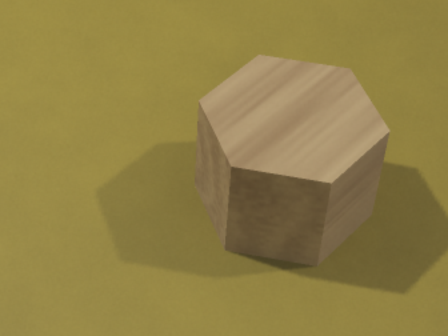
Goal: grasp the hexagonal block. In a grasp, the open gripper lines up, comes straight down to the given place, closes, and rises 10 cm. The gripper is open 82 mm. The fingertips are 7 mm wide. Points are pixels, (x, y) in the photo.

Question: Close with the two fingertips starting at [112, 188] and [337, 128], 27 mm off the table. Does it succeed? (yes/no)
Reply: no
